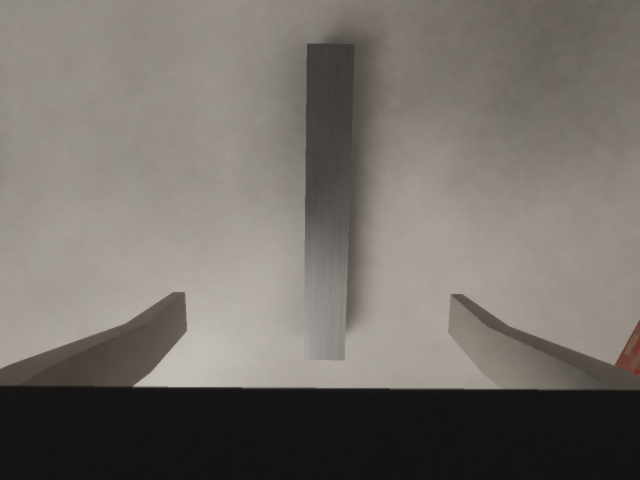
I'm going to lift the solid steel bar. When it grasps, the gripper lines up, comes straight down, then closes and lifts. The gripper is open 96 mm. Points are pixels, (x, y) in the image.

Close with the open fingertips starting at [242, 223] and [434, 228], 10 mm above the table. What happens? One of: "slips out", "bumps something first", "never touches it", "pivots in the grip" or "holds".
holds
